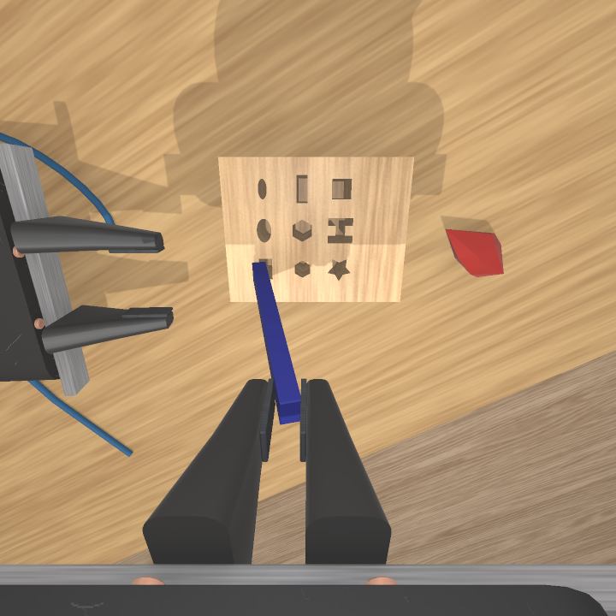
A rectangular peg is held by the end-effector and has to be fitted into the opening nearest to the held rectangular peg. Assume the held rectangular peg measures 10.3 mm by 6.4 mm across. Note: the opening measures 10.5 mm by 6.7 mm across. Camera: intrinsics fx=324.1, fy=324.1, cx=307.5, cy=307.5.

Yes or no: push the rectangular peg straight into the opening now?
No. Swing the rectangular peg's back end 13 degrees to the left and 17 degrees toward the top of the picture, pivoting on its tip. Move the rectangular peg 3 mm to the right. Then guide it straight in.
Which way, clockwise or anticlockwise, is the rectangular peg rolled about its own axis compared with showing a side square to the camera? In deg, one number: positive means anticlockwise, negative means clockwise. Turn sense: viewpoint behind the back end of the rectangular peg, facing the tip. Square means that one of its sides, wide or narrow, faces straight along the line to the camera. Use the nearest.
-8
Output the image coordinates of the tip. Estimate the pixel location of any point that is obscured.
[259, 270]
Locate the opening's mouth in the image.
[265, 269]
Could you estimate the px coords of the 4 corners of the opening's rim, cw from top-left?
[258, 258], [272, 258], [272, 279], [259, 279]
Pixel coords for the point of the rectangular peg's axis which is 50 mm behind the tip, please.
[273, 336]
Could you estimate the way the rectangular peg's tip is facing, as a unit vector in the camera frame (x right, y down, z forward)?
[-0.23, -0.58, 0.78]
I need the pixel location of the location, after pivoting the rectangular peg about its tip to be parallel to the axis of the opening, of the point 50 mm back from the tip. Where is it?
[238, 303]
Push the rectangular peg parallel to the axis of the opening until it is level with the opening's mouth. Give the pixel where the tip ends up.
[260, 269]
